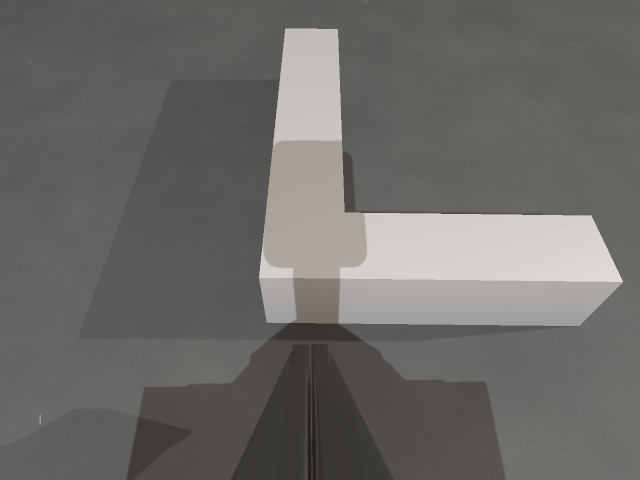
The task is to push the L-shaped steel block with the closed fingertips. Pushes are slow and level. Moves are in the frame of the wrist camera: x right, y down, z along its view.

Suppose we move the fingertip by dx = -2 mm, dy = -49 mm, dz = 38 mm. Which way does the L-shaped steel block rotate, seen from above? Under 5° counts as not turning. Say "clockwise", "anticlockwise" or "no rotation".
clockwise
